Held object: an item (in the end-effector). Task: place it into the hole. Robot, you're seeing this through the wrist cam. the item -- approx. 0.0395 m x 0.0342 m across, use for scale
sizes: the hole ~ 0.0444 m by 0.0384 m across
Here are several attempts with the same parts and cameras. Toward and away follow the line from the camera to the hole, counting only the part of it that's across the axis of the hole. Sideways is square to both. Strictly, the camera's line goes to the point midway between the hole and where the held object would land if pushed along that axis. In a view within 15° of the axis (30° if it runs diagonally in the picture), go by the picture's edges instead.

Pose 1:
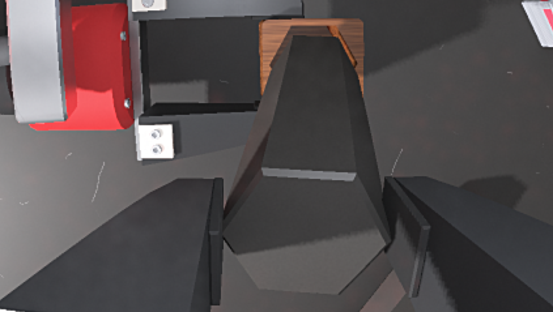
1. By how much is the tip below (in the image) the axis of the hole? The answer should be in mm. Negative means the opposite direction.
1.5
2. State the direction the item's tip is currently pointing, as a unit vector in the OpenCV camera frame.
[0.16, -0.38, 0.91]

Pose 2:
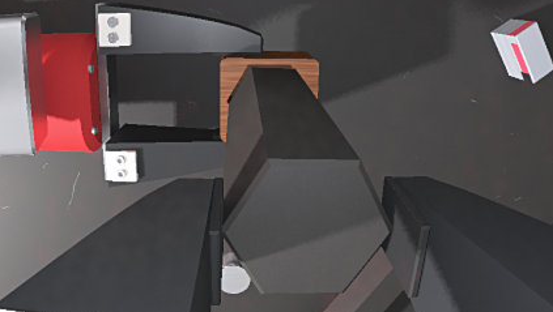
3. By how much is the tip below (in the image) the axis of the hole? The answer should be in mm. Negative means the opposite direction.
-5.2
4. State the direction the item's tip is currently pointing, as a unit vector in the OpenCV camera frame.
[0.00, -0.25, 0.97]

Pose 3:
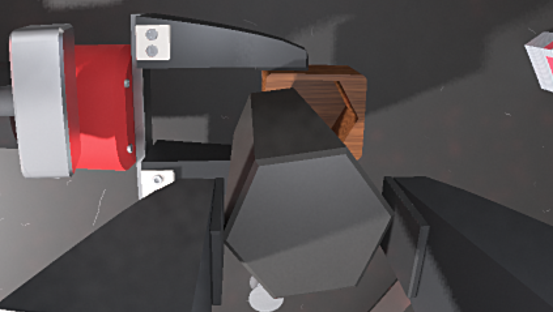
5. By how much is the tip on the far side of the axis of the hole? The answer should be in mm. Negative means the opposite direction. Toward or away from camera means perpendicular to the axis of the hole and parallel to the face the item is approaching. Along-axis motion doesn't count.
-9.5
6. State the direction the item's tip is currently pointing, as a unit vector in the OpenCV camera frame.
[0.02, -0.16, 0.99]
